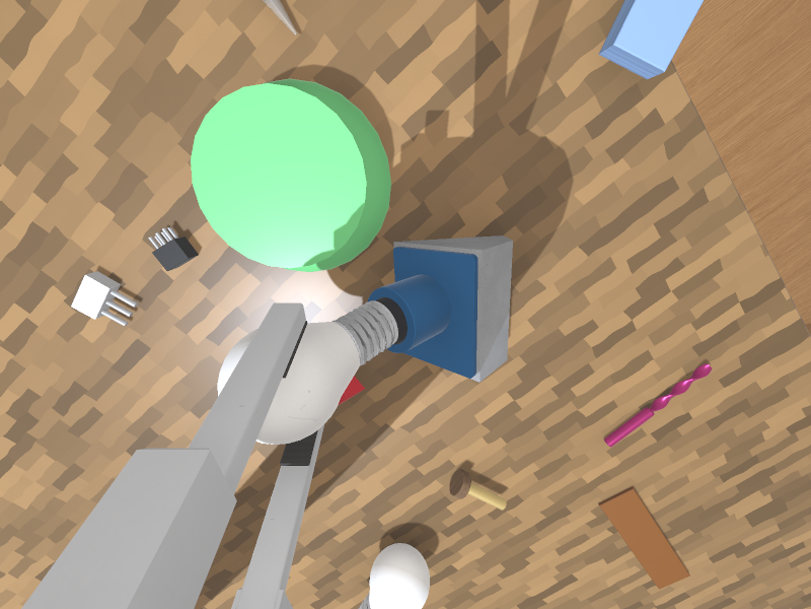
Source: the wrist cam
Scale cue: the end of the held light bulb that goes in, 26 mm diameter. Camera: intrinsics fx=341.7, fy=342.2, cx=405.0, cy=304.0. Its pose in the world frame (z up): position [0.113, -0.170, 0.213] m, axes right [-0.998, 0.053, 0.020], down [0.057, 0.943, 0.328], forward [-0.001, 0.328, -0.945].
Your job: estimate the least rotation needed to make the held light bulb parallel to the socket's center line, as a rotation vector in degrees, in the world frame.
[6, -1, -6]
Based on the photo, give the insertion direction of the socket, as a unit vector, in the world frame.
[-0.69, 0.00, -0.72]
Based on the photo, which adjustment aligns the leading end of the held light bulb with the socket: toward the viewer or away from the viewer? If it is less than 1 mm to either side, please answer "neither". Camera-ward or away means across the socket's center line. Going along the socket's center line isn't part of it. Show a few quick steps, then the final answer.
Leading end at (381, 322), socket at (389, 321)
Gap along the axis ≈ 6.5 mm
Pushed straight in, it lands at (390, 318)
Its miss has a component of 2.5 px toward the viewer
Scale that way ≈ 1.21 px/mm
Offset = 2.5 / 1.21 = 2.1 mm
Answer: Away
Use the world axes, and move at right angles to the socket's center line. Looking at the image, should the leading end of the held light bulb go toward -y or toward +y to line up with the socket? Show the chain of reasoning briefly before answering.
Move toward the bottom of the picture ≈ 0.8 mm, along [-0.34, 0.88, 0.33]
Move away from the viewer ≈ 2.1 mm, along [0.63, 0.48, -0.61]
y: 0.8 × 0.88 + 2.1 × 0.48 = 1.7 mm
Answer: +y
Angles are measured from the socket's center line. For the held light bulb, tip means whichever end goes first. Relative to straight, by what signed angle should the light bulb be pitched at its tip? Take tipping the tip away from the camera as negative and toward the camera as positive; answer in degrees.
-5°
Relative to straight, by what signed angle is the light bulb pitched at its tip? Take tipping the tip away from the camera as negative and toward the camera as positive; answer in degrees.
+5°
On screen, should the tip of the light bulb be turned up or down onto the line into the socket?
down
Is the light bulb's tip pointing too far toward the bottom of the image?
No
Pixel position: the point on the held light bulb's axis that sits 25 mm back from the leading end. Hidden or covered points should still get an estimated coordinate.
(343, 345)
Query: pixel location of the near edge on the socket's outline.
(404, 314)
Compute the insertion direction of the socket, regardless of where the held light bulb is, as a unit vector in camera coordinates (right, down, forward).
[0.68, -0.28, 0.68]
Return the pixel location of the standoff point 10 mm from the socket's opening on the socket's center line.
(375, 327)
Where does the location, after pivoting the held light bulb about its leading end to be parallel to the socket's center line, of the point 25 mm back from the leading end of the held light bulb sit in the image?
(342, 339)
